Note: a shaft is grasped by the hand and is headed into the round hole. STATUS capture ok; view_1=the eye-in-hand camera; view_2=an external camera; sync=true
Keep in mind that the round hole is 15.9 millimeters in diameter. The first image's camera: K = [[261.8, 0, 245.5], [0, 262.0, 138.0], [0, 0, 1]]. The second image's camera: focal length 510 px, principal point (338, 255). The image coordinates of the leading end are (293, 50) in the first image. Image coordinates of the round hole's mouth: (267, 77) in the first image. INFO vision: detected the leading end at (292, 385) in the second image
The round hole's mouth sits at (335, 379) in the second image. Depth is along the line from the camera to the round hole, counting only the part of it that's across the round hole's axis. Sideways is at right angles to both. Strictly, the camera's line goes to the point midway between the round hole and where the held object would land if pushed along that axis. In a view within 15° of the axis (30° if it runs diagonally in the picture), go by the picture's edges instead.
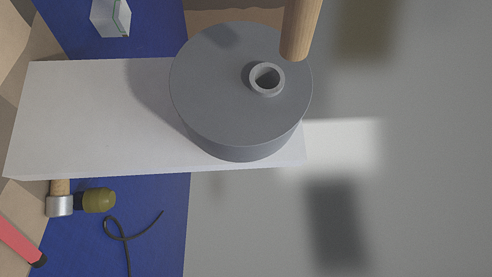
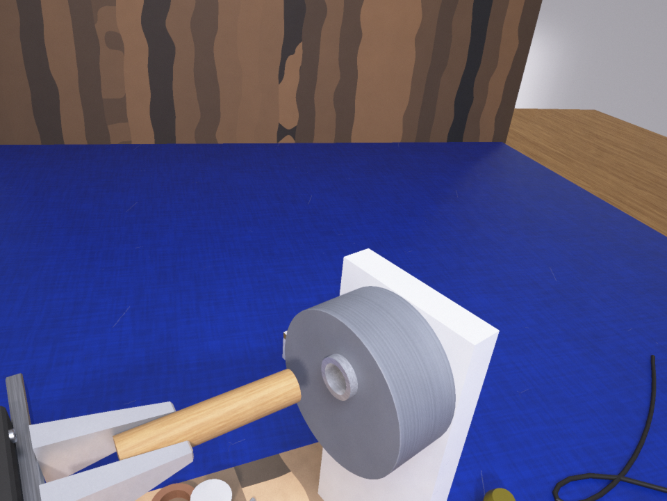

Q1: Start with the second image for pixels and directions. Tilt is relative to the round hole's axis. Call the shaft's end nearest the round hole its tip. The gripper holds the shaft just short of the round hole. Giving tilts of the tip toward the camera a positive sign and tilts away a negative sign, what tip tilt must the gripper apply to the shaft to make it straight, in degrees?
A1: -6°
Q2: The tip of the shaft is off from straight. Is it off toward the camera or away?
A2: toward
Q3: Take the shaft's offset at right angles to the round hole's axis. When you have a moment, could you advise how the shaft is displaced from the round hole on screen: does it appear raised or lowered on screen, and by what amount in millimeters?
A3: Raised, 6.2 mm
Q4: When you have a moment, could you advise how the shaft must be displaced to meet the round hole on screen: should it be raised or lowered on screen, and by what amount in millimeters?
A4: Lowered, 6.2 mm
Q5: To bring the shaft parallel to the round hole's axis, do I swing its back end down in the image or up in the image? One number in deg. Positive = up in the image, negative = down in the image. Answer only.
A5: -4
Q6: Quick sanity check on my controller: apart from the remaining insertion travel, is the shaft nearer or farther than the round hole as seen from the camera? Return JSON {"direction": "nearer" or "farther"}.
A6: {"direction": "nearer"}
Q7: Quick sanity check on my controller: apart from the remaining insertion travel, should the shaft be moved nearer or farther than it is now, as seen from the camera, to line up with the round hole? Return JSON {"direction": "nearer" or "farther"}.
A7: {"direction": "farther"}
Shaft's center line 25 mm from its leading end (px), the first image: (302, 7)
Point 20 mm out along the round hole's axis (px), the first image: (271, 57)
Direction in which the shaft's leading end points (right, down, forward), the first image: [0.01, 0.44, 0.90]
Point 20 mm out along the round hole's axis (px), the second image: (301, 396)
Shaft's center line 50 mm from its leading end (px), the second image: (178, 431)
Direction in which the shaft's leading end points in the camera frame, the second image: [0.84, -0.24, 0.48]
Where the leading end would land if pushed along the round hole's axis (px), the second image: (337, 362)
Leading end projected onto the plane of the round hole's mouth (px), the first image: (284, 77)
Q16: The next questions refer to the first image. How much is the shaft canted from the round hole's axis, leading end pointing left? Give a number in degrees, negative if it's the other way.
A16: -4
